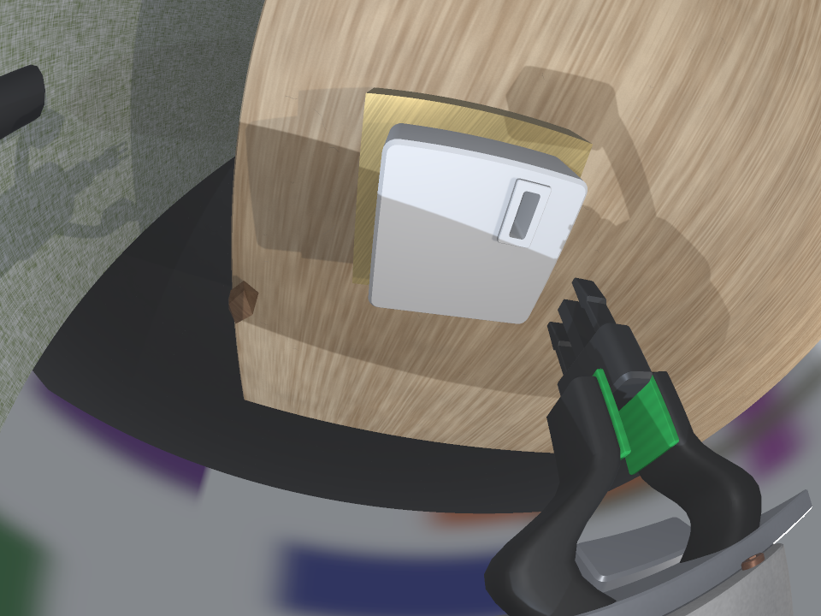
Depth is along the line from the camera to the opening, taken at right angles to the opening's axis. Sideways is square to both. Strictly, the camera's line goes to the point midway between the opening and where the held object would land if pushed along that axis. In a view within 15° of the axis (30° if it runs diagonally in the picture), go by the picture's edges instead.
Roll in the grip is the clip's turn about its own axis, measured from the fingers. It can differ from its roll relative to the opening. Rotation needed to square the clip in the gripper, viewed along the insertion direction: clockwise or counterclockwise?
Counterclockwise
